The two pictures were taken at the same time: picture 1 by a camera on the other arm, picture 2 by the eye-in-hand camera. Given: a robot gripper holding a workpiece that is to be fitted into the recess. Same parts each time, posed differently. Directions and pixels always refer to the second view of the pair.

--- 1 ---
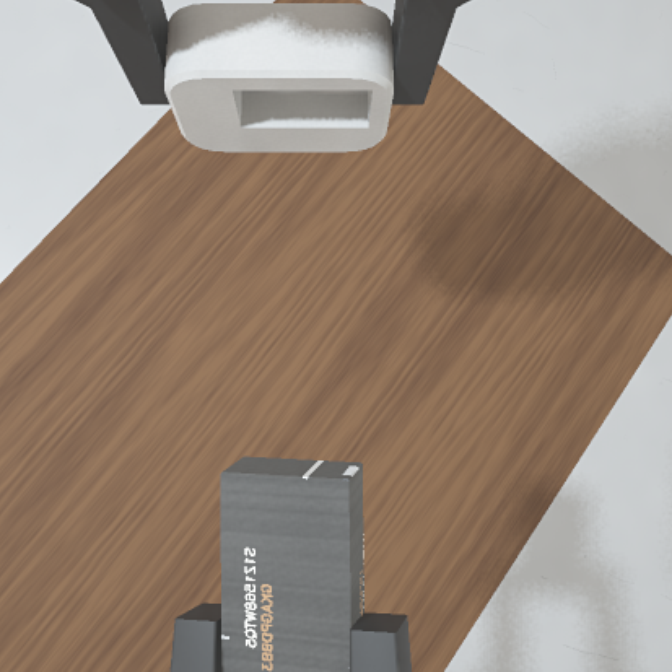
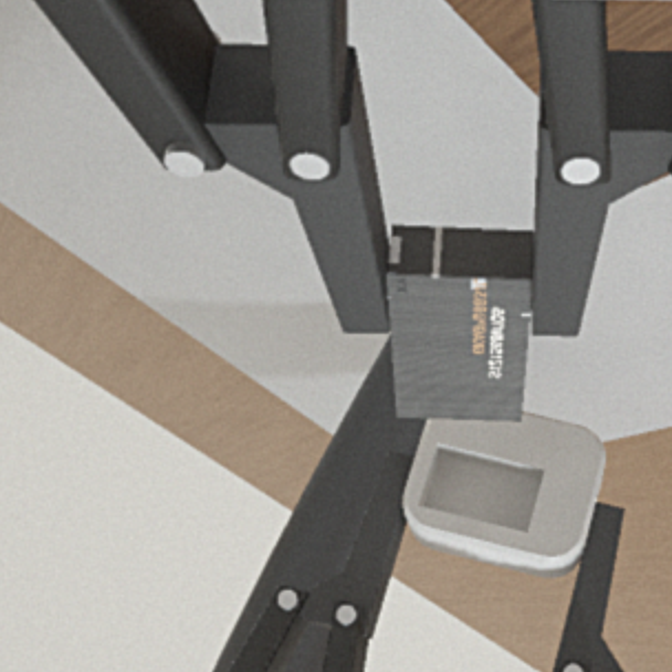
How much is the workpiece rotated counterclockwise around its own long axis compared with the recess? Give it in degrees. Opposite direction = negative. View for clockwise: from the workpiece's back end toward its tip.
14

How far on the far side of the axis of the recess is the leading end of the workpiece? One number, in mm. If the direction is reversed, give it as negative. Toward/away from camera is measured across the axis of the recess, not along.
-7.3

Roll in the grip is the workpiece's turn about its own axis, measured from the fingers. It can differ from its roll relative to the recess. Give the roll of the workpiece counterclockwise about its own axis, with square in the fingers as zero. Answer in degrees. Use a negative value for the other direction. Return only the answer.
0

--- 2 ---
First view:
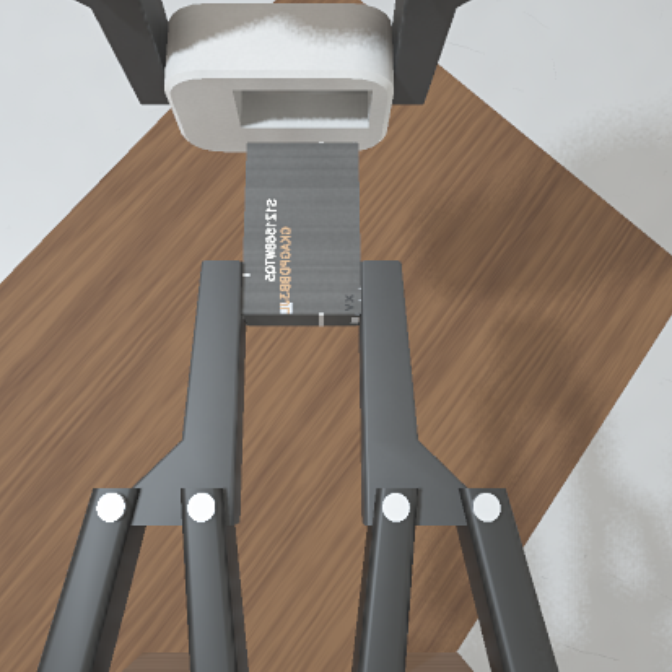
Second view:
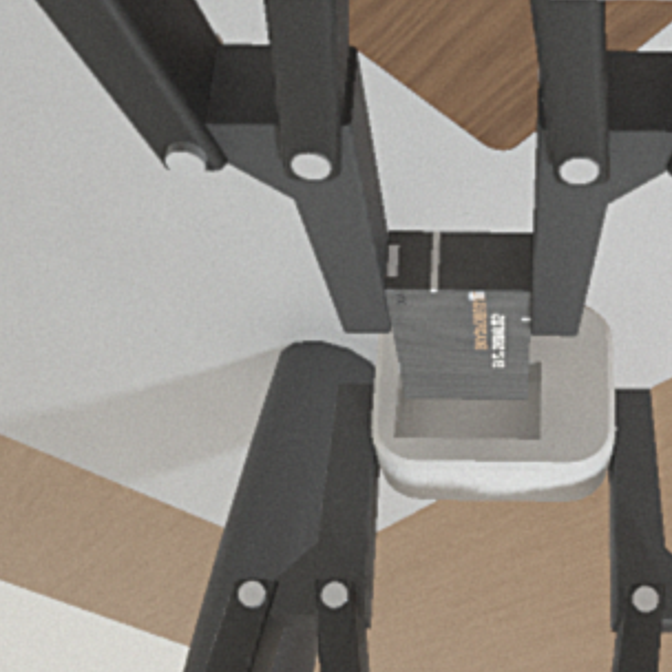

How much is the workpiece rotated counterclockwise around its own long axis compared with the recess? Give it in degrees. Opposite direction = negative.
0

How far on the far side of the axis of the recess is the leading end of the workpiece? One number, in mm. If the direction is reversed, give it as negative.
0.0

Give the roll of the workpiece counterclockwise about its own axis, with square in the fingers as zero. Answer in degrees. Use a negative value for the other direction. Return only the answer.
0

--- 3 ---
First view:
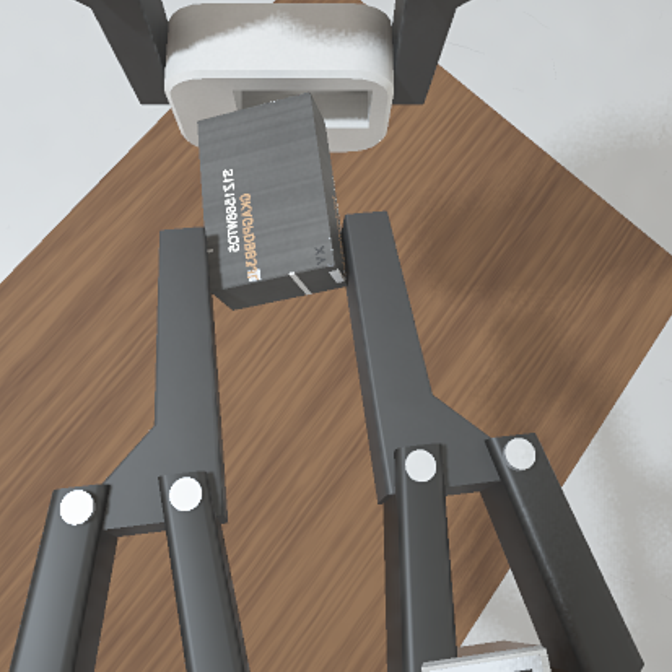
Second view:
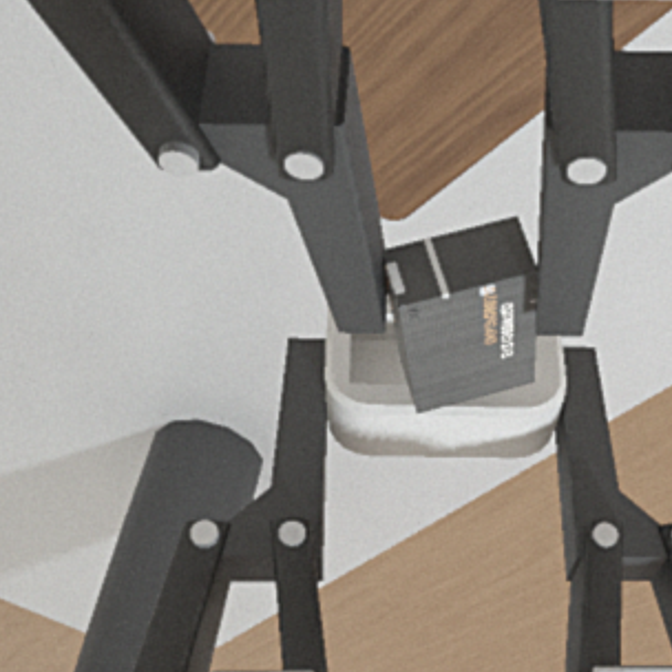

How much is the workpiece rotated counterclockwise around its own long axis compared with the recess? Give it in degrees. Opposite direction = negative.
14

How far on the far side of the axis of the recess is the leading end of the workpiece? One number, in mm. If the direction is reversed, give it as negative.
-10.4

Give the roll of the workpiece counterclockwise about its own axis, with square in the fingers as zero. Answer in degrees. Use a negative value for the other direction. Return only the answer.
18

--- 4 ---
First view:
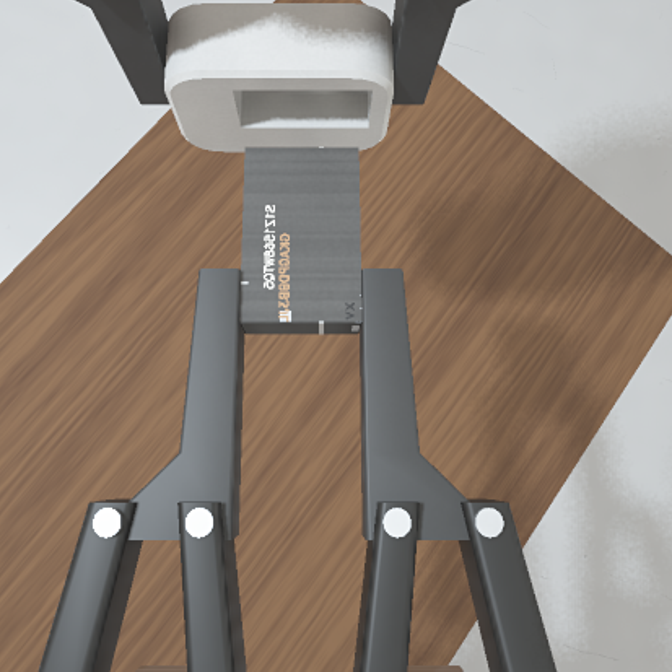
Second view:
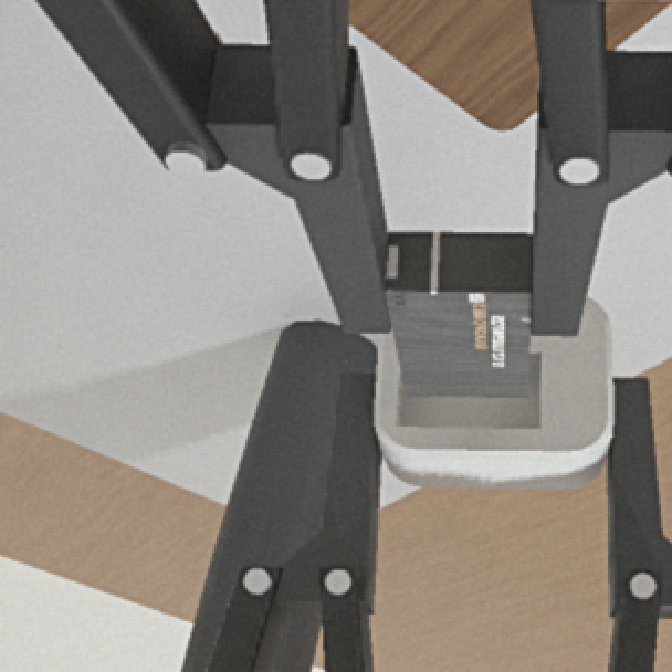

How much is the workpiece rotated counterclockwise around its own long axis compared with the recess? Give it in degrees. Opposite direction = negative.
0

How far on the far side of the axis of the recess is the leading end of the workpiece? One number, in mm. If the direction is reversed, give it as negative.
-2.5

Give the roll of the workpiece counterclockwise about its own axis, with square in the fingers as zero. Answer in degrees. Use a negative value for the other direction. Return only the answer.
0
